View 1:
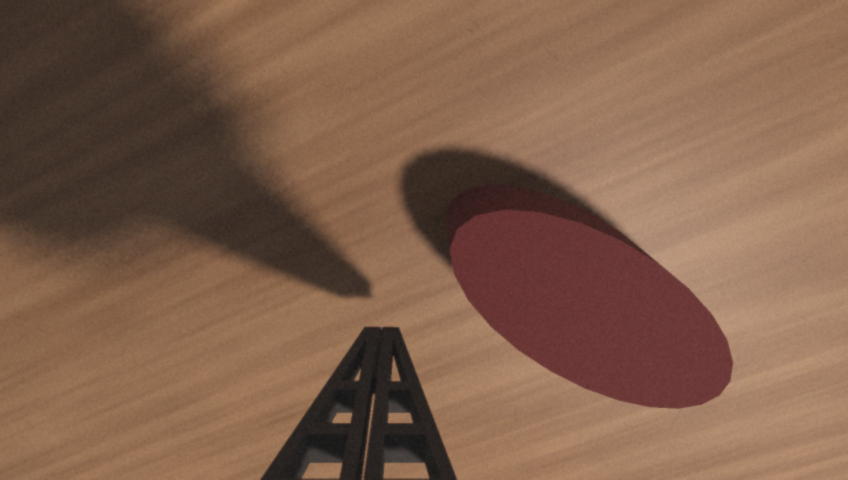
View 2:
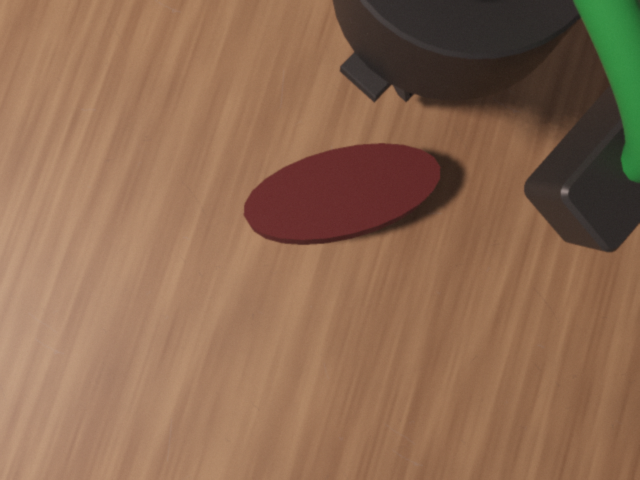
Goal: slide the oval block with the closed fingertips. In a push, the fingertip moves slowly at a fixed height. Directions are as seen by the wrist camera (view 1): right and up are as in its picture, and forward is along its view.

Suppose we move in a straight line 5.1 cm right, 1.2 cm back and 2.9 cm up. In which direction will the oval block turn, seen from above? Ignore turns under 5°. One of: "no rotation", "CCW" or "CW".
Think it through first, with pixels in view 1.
The push goes from (381, 334) to (560, 238).
In view 1, it goes mostly right.
The center of mass is at (585, 298). Projected to the push's height, it's at (590, 305).
The push's line passes above the center of mass.
Pushing right, above the center of mass, turns it clockwise.
Answer: CW

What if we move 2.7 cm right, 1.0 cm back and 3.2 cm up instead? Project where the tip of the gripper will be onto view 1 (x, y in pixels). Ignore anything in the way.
(476, 229)
